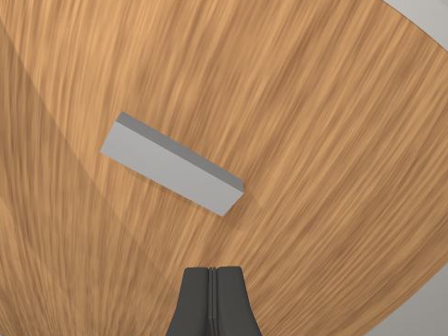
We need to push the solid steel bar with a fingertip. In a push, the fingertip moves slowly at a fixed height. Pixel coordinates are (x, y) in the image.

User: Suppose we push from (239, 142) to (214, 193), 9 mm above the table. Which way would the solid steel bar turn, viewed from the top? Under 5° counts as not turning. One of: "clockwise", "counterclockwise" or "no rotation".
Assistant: clockwise

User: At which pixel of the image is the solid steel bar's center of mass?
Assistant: (174, 166)

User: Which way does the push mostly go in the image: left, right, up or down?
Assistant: down
